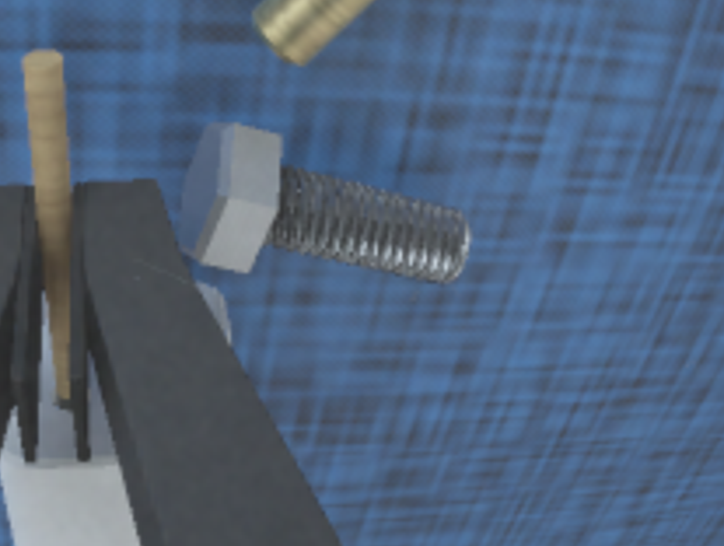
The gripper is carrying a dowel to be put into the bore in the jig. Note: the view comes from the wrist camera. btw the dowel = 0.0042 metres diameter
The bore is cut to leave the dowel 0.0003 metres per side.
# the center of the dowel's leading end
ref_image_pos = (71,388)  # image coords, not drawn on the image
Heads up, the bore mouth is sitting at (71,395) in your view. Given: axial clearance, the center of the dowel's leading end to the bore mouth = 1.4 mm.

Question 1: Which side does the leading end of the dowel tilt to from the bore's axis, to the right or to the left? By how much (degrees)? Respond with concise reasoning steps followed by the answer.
Leading end at (71,388)
30 mm back along its center line: (54,207)
If it were straight, that would be at (54,207)
The difference has a component of 0.0 px to the right
At about 8.64 px/mm, that's 0.0 / 8.64 = 0.0 mm
Its tail end leans asin(0.0 / 30) = 0° that way
=> 0°
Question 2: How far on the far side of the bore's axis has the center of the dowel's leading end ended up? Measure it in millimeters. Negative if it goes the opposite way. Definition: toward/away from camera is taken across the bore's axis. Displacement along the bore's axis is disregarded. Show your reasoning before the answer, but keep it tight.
Leading end at (71,388), bore at (71,395)
Gap along the axis ≈ 1.4 mm
Pushed straight in, it lands at (72,395)
Its miss has a component of 0.4 px nearer to the camera
Scale that way ≈ 5.29 px/mm
Offset = 0.4 / 5.29 = 0.1 mm
=> -0.1
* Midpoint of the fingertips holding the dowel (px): (58,225)
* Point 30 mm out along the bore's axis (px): (53,217)
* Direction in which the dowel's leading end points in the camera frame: [-0.01, 0.79, 0.62]
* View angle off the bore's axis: 44°
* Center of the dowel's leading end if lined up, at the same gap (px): (70,388)
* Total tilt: 0°
